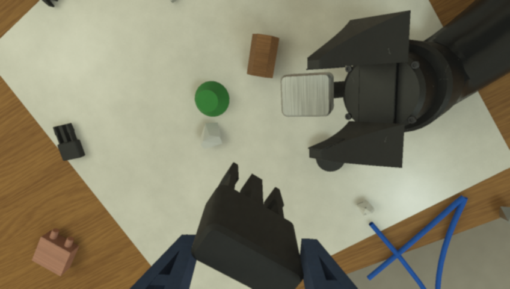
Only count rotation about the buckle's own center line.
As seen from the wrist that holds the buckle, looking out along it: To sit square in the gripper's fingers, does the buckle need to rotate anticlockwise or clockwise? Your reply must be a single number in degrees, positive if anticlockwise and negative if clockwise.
31
